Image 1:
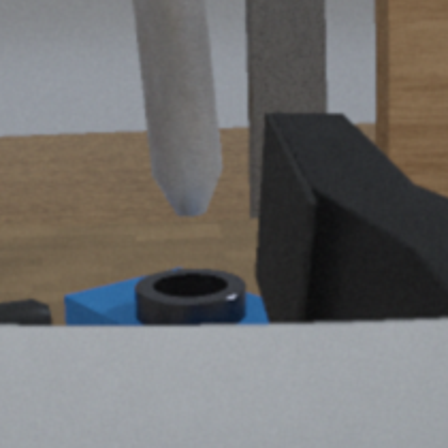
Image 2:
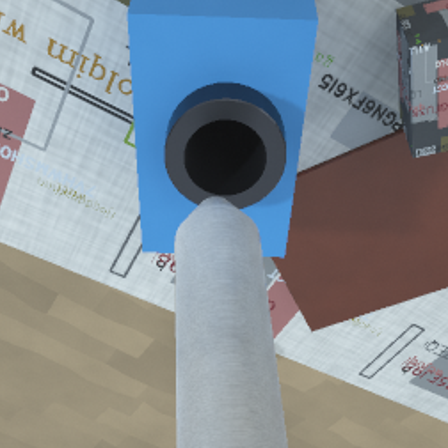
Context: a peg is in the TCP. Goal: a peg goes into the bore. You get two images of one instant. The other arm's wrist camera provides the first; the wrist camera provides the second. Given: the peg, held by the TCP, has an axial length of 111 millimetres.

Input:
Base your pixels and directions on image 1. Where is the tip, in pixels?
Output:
(191, 212)
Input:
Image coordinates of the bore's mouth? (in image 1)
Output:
(190, 284)
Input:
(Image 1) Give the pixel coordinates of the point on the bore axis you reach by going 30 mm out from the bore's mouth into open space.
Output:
(188, 201)
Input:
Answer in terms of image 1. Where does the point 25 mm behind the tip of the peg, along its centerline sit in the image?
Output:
(184, 141)
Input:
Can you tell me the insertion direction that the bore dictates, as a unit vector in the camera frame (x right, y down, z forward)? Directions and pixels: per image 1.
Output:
[0.04, 0.98, 0.18]
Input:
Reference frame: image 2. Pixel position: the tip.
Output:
(215, 211)
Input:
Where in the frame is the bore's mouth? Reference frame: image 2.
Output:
(225, 159)
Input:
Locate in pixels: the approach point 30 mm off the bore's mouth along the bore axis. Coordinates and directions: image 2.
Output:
(223, 215)
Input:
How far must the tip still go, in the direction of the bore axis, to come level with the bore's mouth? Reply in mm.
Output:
25.3 mm
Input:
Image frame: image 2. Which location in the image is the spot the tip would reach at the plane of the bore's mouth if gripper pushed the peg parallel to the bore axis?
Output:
(216, 164)
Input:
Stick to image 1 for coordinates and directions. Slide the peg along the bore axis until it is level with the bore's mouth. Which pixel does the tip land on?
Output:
(192, 282)
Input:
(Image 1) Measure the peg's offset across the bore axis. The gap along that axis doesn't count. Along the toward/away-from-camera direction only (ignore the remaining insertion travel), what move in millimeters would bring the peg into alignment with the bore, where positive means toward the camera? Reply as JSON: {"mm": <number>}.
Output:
{"mm": 3.1}
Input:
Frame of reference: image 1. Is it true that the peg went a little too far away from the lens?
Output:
Yes
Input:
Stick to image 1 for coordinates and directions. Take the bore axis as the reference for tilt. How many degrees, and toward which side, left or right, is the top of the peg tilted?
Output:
4 degrees, left
